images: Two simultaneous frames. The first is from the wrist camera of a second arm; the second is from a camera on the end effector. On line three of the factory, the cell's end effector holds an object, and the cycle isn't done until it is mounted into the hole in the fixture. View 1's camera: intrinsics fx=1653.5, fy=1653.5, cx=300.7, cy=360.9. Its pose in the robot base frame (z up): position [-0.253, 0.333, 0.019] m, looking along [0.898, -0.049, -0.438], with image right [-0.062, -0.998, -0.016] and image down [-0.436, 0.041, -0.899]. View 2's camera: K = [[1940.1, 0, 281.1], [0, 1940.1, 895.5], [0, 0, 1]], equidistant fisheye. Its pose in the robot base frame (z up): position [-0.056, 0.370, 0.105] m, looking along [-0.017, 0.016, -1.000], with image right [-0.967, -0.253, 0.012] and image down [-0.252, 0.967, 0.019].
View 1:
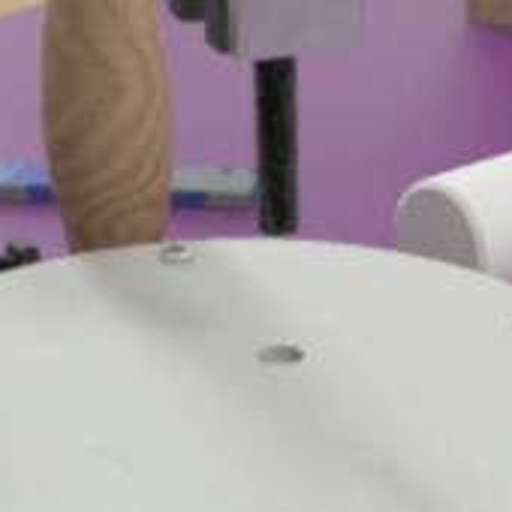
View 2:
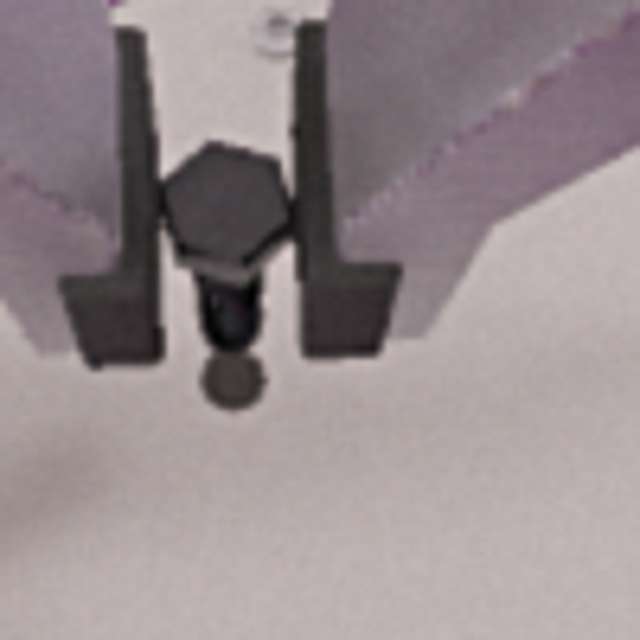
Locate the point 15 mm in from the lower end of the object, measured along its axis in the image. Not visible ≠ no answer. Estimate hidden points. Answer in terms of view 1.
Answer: (275, 125)

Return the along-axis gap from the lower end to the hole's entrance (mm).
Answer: 19

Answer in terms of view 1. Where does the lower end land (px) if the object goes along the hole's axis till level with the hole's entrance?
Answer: (281, 355)

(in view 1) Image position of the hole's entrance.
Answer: (280, 355)

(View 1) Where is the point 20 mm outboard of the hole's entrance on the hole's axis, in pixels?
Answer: (277, 224)

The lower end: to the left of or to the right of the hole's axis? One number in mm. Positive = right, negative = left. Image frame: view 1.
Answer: 0

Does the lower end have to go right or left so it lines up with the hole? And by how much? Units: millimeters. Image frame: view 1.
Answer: 0 mm

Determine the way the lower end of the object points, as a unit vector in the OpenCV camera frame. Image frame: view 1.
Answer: [0.01, 0.90, 0.44]

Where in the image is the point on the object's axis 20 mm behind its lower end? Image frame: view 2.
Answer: (228, 258)

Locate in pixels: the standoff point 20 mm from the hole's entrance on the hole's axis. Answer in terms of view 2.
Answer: (230, 324)

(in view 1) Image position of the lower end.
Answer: (278, 229)

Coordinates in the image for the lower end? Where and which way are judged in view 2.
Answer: (230, 325)

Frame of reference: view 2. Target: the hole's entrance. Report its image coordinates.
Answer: (233, 378)

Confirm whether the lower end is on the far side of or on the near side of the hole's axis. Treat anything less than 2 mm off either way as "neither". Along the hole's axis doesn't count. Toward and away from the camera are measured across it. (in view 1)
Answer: neither

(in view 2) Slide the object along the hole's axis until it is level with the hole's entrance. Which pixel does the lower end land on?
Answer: (233, 377)
